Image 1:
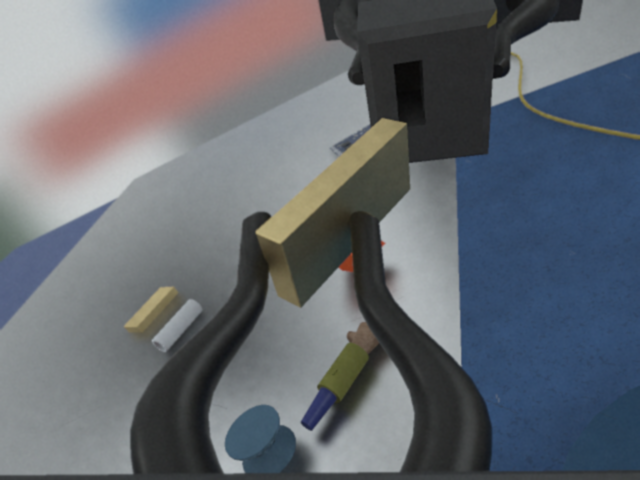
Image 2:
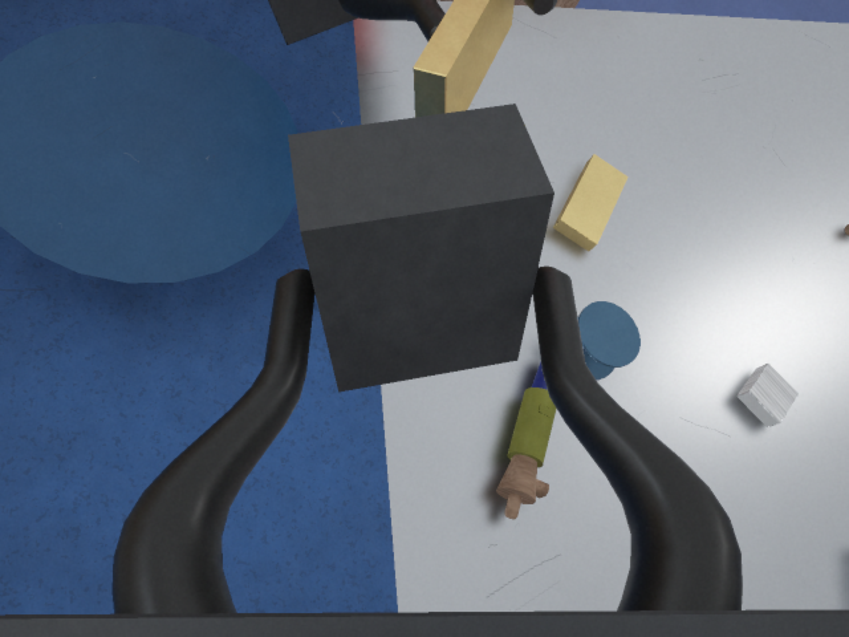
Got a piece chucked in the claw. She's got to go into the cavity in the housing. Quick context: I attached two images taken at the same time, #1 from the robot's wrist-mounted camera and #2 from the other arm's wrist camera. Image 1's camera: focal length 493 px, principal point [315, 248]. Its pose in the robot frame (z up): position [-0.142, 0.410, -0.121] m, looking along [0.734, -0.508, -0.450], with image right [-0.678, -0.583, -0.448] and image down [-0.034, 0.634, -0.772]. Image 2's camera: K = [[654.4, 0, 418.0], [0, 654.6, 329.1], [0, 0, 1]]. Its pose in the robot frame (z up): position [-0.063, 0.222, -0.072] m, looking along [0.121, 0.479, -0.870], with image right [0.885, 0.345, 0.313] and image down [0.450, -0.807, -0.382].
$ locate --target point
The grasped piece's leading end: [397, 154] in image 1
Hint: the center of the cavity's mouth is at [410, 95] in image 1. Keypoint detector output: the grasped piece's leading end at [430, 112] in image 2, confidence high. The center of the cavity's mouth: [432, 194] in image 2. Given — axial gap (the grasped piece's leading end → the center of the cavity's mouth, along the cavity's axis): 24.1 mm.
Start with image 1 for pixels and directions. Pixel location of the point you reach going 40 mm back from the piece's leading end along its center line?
[296, 254]
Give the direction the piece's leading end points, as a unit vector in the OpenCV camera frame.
[0.61, -0.62, 0.50]
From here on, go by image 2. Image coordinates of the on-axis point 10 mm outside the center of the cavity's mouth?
[421, 156]
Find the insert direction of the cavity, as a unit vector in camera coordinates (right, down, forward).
[0.19, 0.81, -0.55]
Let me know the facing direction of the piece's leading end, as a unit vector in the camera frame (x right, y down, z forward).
[-0.37, 0.80, -0.46]
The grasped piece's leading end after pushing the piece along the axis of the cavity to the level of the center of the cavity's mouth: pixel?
[457, 197]
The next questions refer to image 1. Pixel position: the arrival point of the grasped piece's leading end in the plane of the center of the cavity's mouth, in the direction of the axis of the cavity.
[394, 103]
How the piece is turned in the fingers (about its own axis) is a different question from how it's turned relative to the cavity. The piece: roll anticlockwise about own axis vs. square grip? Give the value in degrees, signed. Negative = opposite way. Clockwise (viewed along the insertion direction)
13
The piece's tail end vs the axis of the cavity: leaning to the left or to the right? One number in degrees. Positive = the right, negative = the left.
-33
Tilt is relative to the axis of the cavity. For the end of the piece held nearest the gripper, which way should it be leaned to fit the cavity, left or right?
right
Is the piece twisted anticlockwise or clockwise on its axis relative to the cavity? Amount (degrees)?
0°
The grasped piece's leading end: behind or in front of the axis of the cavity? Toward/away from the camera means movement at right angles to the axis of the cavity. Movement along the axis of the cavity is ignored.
behind
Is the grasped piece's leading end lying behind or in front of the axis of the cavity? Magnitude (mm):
behind, 1.6 mm
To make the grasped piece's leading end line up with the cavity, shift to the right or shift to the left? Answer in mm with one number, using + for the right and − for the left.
4.5
